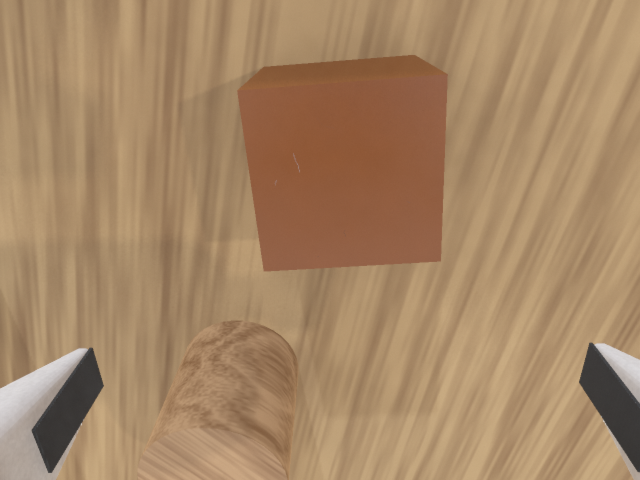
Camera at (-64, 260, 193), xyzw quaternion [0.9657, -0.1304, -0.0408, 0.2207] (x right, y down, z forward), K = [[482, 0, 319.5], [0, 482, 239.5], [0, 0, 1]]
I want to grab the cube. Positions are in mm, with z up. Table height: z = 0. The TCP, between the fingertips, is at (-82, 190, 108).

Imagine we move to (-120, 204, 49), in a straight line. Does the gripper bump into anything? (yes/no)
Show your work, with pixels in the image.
Path of the gripper's tip: (337, 364) to (213, 237)
Height above the table: 108 mm to 49 mm
After 63 mm, a finger hits the cube at (395, 261).
Answer: yes

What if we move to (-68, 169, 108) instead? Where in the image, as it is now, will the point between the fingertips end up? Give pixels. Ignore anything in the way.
(417, 419)

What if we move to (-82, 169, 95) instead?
(355, 389)

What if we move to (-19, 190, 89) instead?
(590, 261)
